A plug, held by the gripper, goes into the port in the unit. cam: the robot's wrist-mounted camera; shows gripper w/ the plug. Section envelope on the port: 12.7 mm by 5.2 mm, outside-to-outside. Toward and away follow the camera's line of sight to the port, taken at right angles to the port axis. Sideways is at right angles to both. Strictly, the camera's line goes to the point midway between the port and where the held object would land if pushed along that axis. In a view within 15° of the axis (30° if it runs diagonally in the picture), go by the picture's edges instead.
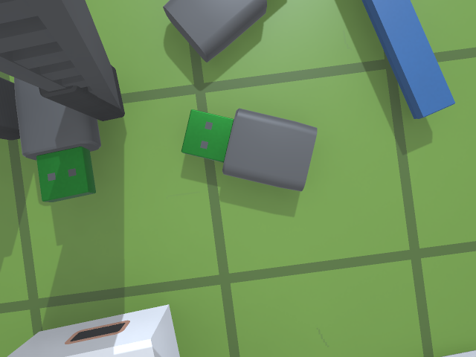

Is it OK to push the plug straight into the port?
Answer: No. Tilt the plug's tail end 3° left and 7° to the near side, pivoting on its tip. Then push it straight in.
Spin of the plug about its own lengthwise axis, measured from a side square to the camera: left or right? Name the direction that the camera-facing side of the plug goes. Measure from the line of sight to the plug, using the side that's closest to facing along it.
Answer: left
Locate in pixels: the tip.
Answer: [69, 197]
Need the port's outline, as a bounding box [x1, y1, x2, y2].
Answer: [68, 322, 126, 342]
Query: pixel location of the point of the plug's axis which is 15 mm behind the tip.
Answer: [61, 141]
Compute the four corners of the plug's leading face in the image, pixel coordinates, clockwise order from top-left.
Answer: [41, 201], [88, 191], [96, 193], [52, 202]
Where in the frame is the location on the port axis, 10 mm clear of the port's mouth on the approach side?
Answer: [90, 293]
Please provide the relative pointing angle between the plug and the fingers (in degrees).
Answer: 97
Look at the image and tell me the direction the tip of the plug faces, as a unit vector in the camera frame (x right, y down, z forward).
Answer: [0.20, 0.97, -0.13]
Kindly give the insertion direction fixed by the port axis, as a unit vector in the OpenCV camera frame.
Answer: [0.20, 0.98, 0.00]
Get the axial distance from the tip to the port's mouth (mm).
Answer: 35.3
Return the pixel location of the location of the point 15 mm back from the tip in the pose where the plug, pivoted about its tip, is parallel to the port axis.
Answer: [57, 140]
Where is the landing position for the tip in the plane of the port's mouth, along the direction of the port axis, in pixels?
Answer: [98, 332]
